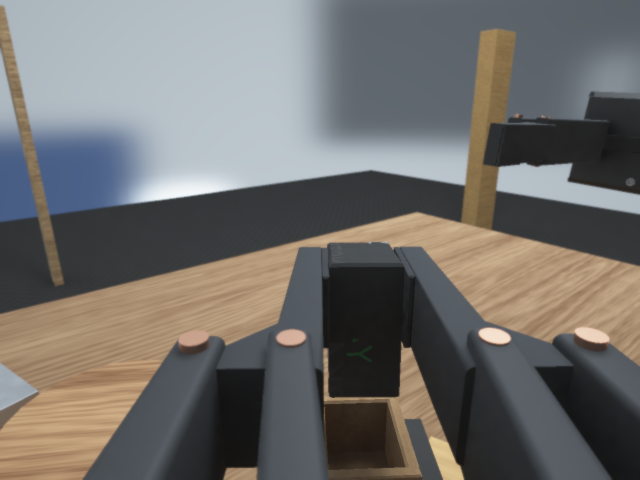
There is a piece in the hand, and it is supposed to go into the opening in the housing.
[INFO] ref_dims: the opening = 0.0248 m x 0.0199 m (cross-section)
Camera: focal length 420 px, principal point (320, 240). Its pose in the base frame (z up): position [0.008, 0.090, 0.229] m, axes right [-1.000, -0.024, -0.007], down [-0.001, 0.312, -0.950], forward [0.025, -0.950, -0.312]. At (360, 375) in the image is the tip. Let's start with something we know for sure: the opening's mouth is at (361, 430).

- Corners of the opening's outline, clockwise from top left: (324, 402), (387, 400), (405, 465), (328, 468)
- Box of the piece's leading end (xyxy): [330, 356, 395, 397]
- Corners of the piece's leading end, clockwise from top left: (330, 356), (383, 356), (395, 397), (332, 397)
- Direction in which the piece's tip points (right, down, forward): [0.01, 0.97, 0.23]
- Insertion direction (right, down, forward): [0.01, 0.95, 0.31]
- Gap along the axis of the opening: 15.4 mm
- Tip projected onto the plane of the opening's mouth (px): (358, 419)
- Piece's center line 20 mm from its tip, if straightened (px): (361, 312)
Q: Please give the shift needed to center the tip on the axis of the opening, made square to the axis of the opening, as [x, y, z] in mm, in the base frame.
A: [-0.3, 4.4, 0.0]
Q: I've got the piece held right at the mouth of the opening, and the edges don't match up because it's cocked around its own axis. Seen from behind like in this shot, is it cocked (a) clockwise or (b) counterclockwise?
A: a
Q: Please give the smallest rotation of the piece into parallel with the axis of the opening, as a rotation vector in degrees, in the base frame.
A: [-5, 0, 0]
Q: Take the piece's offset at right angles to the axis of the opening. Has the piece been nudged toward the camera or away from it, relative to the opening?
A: Away from it
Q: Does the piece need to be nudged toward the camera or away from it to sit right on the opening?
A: Toward it
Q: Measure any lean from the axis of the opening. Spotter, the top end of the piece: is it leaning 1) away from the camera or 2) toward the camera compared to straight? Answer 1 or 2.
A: 1
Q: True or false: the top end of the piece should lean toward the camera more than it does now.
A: True
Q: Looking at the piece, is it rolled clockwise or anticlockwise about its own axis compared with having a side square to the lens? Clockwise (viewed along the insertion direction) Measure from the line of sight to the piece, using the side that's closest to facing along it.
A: Anticlockwise
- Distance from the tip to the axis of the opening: 4.4 mm
